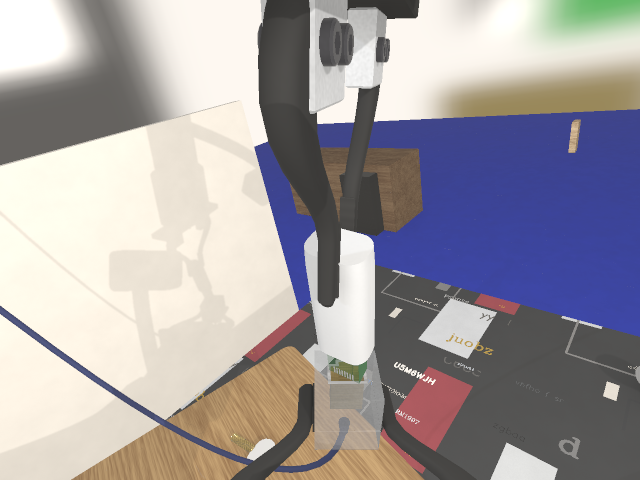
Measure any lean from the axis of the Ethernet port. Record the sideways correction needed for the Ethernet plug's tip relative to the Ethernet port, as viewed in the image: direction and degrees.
Left, 4.2°
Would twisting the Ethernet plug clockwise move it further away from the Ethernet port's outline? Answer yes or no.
Yes
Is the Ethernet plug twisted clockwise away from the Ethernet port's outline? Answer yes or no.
Yes
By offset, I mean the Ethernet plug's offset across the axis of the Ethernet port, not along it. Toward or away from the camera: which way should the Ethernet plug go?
Away from the camera
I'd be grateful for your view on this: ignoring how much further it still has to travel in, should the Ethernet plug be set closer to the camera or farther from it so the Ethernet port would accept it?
farther
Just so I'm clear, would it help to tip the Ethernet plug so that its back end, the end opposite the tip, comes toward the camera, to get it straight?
No
